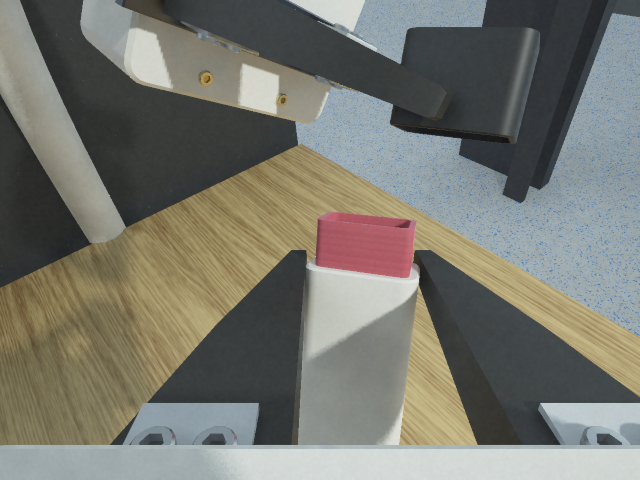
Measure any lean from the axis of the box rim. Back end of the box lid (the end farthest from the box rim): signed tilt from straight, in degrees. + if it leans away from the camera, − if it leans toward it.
3°
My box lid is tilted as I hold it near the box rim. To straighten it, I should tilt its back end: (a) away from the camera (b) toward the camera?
b
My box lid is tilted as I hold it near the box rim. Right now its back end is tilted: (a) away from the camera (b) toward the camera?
a
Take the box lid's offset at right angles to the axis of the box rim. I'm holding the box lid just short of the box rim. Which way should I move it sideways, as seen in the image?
Left.
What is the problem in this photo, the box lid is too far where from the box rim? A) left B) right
B
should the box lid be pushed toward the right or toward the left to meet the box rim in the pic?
toward the left
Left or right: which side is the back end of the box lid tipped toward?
Right
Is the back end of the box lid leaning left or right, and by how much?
Right, 5°
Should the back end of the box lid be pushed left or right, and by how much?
Left, 5°
